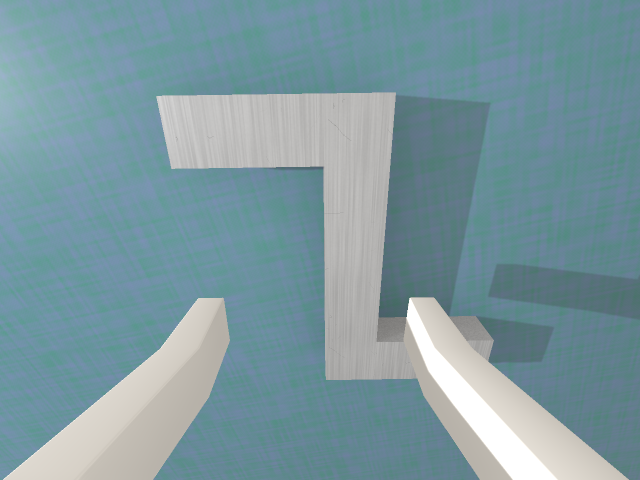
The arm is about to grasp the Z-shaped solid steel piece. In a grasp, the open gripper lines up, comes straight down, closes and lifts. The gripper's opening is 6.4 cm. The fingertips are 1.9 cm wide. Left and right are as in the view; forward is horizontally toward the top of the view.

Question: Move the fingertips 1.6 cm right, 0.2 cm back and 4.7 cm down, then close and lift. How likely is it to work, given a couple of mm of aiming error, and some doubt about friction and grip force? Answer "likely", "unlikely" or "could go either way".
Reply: likely

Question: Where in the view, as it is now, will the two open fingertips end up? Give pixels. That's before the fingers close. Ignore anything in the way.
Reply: (285, 263) and (414, 263)

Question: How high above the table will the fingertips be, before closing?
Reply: 1.4 cm
